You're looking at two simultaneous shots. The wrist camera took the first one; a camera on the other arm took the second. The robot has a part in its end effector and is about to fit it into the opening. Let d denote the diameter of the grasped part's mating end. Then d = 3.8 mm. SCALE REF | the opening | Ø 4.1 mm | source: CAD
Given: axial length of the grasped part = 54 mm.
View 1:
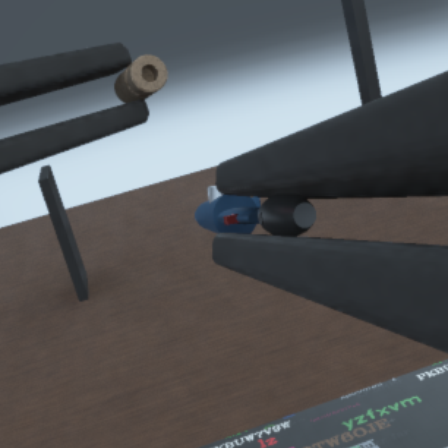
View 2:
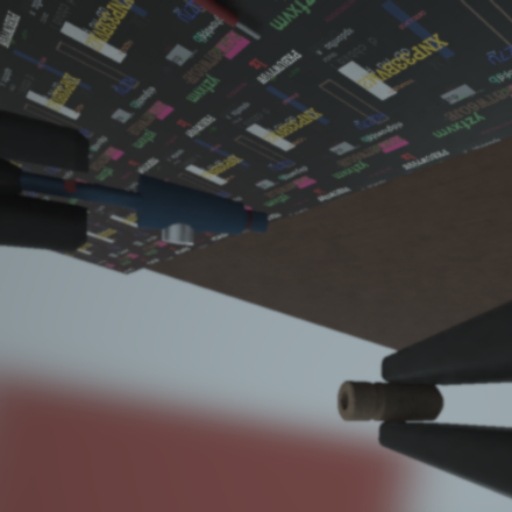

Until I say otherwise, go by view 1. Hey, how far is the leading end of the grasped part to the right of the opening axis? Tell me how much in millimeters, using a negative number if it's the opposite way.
7.2
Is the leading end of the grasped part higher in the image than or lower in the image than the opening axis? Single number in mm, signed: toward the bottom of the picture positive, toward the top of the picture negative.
33.2
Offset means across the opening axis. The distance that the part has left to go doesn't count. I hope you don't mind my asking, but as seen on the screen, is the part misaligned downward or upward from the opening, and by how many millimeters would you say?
Downward, 33.2 mm
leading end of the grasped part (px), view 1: [202, 215]
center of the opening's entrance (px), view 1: [149, 73]
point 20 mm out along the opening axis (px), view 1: [170, 56]
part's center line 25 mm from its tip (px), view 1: [241, 215]
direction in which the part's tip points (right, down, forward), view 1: [-0.38, -0.04, 0.93]
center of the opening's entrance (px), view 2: [344, 400]
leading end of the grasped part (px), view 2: [265, 223]
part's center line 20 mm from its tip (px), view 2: [152, 203]
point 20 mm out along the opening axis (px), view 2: [251, 398]
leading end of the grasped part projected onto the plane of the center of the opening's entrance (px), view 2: [355, 238]
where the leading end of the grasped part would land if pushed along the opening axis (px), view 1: [180, 215]
